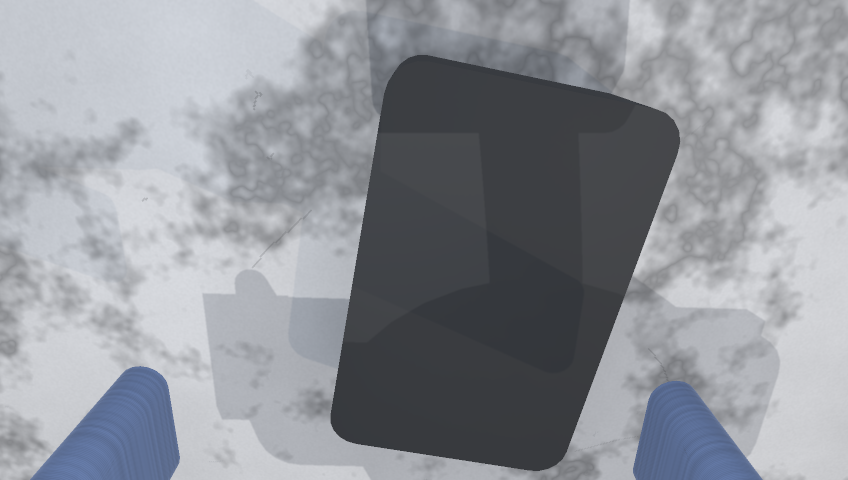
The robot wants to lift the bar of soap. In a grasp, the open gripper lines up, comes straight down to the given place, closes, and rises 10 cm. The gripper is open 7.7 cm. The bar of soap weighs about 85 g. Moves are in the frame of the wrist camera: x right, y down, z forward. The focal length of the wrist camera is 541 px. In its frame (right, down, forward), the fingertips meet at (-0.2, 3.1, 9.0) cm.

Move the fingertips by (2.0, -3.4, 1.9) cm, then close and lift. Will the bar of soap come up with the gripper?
Yes.
